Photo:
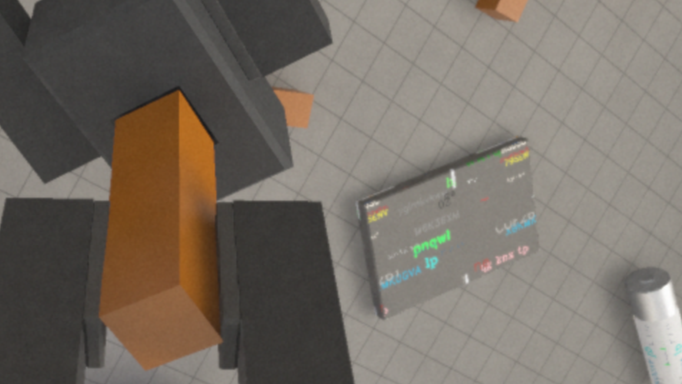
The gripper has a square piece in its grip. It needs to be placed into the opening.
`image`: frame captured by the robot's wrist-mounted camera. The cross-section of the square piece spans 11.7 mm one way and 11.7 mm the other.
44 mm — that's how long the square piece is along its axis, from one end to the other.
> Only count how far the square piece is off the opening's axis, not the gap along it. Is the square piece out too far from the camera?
No

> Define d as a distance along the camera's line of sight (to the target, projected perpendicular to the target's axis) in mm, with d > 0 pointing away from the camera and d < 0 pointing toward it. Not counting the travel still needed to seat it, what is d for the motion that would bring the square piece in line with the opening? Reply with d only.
2.0

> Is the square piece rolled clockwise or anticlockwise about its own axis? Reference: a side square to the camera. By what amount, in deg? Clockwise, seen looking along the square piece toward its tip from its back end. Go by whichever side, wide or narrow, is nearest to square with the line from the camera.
Anticlockwise, 30°

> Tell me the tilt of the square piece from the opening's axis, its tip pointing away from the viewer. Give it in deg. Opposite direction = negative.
+1

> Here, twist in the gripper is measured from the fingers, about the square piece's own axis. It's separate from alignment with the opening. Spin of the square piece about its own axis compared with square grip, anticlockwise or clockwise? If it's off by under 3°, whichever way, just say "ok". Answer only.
Anticlockwise

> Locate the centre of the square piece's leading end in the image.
(164, 131)

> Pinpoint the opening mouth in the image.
(164, 131)

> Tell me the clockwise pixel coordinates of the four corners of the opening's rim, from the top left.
(109, 120), (178, 85), (219, 142), (151, 174)

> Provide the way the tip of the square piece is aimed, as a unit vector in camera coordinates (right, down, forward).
[0.01, -0.63, 0.77]

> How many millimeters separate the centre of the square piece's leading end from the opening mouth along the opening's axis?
2.7 mm

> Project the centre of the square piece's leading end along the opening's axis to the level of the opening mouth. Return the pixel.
(165, 122)
